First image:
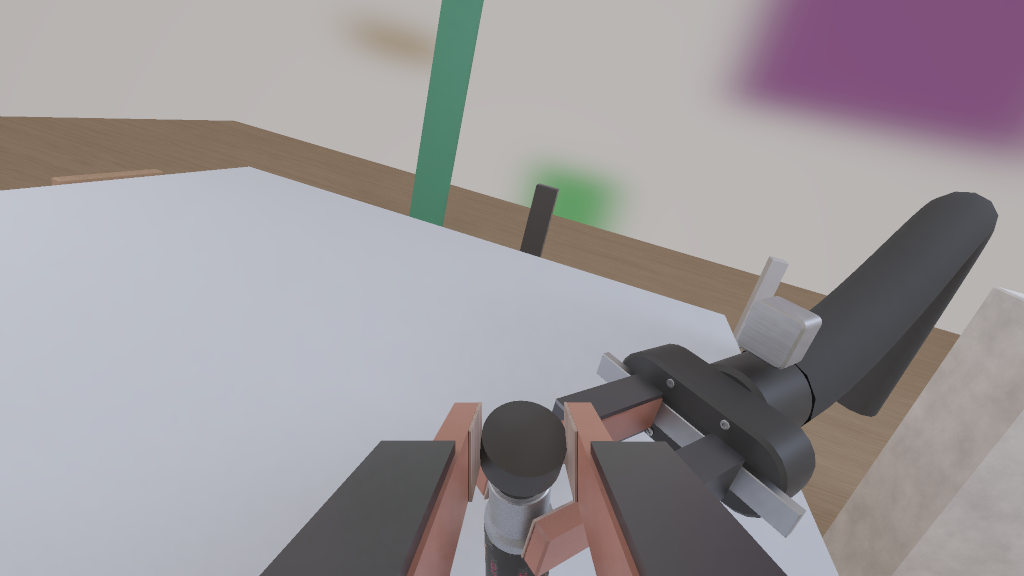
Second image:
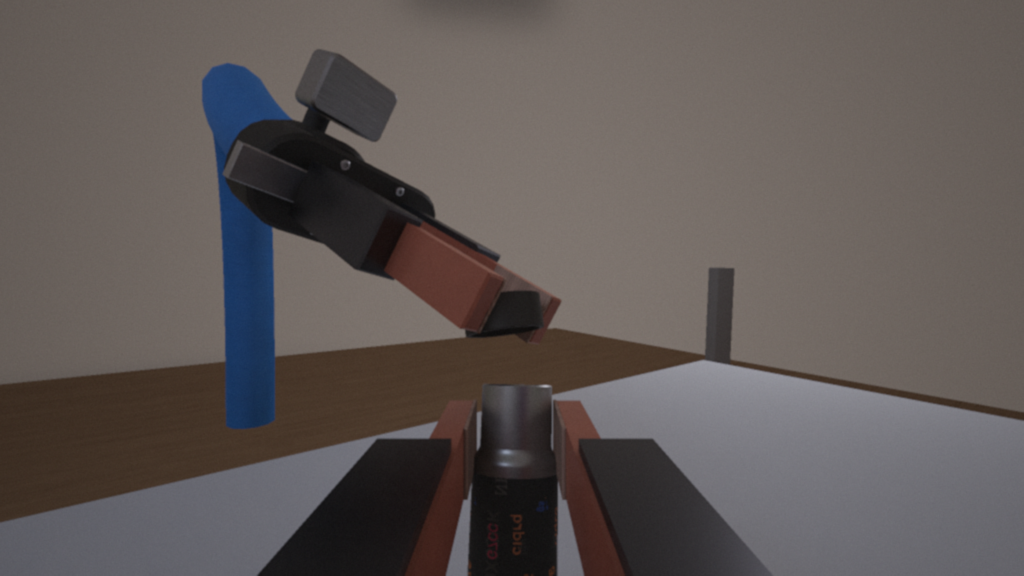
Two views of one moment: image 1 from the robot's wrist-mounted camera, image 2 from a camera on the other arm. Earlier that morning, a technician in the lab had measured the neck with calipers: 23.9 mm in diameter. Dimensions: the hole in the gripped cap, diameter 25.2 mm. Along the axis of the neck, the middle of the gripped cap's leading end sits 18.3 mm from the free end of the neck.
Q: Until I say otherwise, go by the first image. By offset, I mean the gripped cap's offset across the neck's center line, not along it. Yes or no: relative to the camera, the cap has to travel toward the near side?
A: No
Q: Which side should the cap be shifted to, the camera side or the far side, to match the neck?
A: The far side, 6.1 mm.
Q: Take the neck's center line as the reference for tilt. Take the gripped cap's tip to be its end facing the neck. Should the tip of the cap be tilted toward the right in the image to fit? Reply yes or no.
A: yes
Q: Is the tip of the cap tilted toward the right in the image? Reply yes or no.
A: no
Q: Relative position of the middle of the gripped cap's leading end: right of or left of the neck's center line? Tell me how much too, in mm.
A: left, 0.1 mm
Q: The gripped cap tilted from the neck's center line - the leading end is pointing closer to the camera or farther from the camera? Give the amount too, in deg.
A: farther, 7 degrees
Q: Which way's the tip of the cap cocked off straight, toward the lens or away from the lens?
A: Away
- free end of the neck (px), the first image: (520, 475)
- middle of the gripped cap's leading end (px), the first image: (520, 456)
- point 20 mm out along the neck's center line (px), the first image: (521, 439)
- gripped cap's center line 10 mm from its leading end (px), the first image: (524, 439)
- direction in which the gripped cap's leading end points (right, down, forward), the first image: [-0.11, 0.79, 0.61]
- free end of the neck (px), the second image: (517, 384)
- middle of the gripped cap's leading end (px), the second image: (505, 332)
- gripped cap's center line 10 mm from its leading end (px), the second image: (501, 304)
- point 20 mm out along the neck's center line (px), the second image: (518, 326)
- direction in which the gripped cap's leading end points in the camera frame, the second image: [0.13, 0.97, -0.20]
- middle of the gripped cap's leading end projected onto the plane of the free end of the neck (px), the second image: (503, 384)
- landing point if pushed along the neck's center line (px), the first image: (519, 490)
